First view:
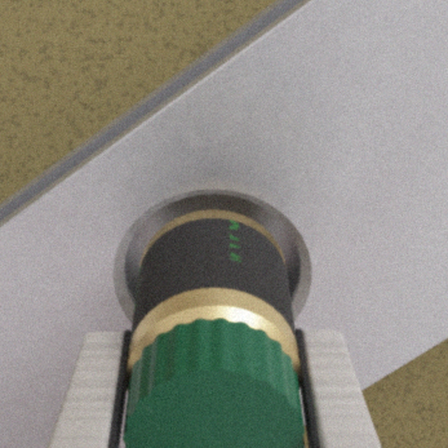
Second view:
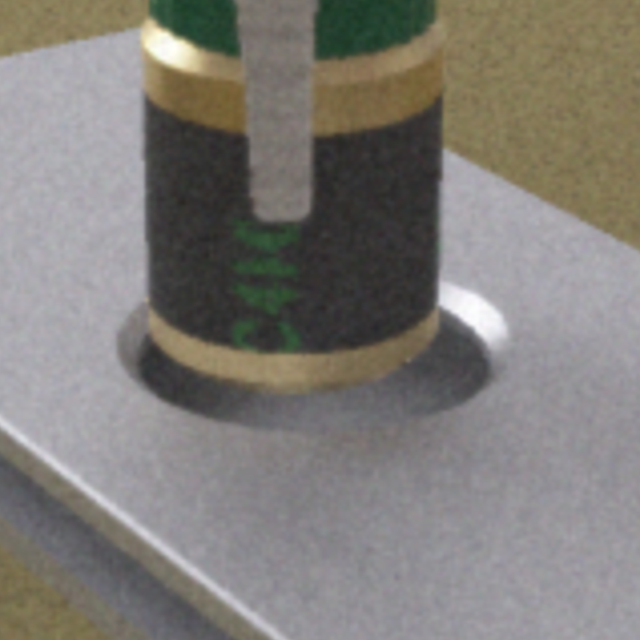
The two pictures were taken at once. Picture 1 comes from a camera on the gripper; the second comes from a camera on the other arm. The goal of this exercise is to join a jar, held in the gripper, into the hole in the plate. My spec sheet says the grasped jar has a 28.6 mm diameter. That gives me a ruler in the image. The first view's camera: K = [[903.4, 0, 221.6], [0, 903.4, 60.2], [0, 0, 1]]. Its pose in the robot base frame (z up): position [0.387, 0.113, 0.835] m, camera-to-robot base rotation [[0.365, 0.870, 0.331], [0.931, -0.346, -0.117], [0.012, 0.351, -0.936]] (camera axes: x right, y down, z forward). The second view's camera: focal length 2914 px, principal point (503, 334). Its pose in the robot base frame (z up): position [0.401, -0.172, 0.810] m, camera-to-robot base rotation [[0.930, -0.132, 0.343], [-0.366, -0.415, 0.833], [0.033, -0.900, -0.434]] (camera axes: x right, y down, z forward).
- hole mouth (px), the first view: (212, 277)
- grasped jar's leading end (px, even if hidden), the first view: (212, 268)
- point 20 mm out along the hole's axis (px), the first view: (212, 342)
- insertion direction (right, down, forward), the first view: [-0.01, -0.35, 0.94]
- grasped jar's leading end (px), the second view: (293, 338)
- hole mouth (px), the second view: (315, 340)
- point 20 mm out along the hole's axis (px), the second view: (316, 154)
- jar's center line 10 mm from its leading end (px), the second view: (293, 246)
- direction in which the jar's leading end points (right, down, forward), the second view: [-0.03, 0.90, 0.43]
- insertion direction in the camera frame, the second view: [-0.03, 0.90, 0.43]
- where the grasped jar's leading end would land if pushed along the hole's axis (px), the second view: (293, 340)
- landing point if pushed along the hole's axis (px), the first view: (212, 268)
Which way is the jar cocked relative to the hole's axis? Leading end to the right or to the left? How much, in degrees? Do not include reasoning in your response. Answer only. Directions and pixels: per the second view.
right, 0.2 deg
